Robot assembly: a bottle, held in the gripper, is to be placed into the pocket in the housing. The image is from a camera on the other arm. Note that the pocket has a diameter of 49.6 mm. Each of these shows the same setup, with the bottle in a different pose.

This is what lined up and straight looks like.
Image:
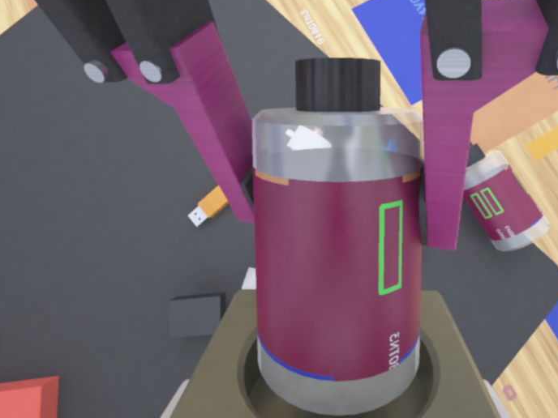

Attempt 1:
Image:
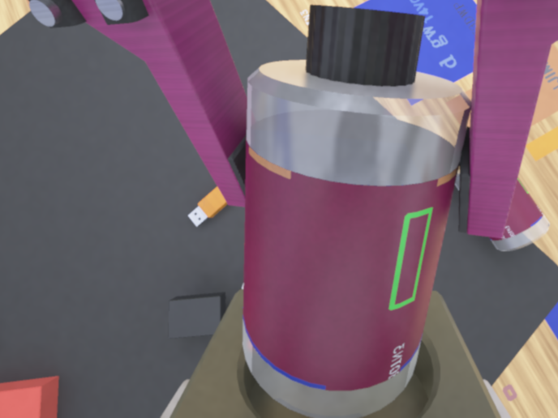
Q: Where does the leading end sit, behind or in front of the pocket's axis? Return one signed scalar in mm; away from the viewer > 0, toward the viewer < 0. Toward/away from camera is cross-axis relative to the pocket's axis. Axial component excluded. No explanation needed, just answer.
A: -6
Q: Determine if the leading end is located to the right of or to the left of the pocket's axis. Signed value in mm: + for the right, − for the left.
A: -2
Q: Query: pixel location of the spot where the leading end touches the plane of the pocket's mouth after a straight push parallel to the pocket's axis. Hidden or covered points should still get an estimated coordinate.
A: (330, 368)
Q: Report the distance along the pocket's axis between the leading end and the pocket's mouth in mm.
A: 10 mm

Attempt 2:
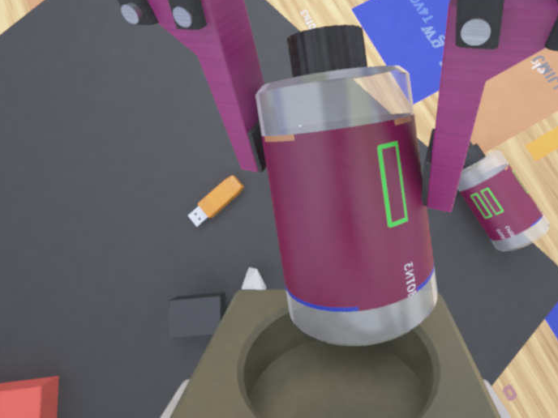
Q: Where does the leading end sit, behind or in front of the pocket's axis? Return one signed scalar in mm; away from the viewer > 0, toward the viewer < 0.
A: 9
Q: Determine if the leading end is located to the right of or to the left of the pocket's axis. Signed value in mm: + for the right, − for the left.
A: 7
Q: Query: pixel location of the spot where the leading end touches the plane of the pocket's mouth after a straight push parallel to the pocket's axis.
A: (362, 330)
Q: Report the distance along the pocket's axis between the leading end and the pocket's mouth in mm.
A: 9 mm

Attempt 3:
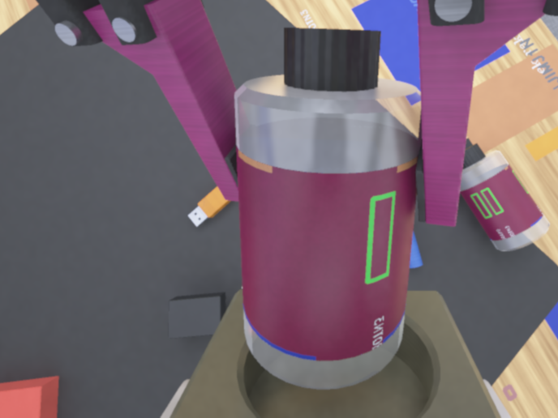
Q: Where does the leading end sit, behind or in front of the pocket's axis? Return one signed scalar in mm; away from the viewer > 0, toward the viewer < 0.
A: 2
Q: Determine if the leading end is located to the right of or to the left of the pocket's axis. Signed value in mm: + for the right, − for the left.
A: -4
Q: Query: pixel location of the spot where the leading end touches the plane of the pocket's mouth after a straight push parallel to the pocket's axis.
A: (324, 344)
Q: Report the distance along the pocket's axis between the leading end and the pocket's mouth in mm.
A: 7 mm

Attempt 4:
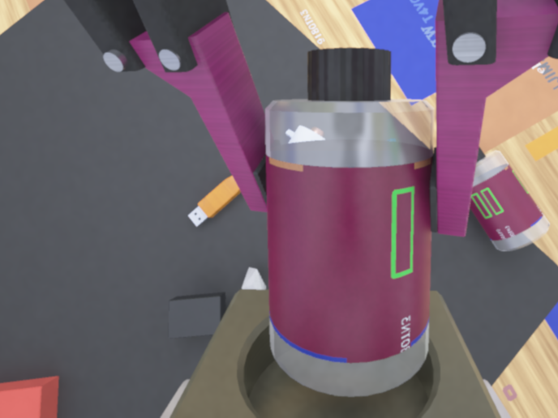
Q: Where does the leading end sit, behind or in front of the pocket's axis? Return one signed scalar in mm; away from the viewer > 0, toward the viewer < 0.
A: 2
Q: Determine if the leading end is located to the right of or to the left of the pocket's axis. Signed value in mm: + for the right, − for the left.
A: 3
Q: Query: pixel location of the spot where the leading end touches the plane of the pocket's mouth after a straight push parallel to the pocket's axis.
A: (348, 345)
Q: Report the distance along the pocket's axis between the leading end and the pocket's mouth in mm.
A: 3 mm

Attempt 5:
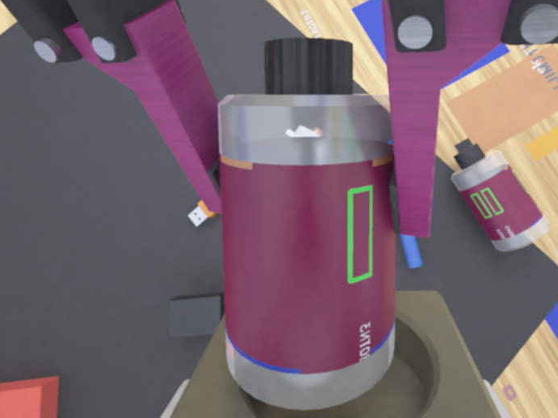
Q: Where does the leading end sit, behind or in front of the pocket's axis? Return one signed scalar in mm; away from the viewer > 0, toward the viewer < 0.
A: -2
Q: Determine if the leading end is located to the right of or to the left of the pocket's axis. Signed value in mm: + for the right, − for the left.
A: -7
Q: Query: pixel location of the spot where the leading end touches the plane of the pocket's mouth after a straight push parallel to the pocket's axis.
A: (311, 358)
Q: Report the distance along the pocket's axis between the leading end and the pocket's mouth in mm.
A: 4 mm

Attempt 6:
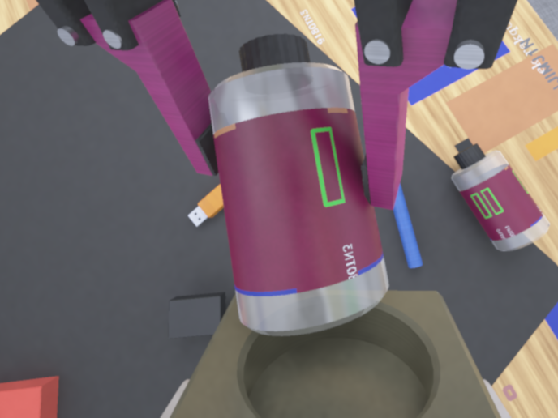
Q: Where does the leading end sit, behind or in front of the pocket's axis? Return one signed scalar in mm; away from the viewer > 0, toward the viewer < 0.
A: 7
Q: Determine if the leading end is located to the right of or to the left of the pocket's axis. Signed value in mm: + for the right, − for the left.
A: -6
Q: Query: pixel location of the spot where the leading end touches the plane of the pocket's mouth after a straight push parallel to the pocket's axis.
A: (316, 334)
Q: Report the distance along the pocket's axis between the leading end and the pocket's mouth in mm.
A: 10 mm

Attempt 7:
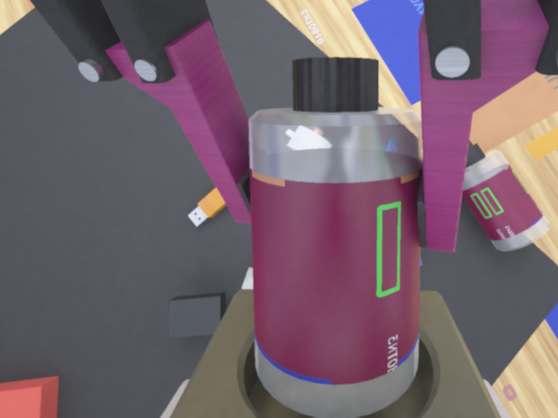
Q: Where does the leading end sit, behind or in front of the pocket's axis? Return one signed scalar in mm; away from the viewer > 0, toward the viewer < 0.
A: -1
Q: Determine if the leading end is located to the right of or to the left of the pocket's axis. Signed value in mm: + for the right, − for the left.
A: 0
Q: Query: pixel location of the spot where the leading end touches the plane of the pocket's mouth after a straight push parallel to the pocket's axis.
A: (336, 353)
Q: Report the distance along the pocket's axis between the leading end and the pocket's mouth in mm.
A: 0 mm
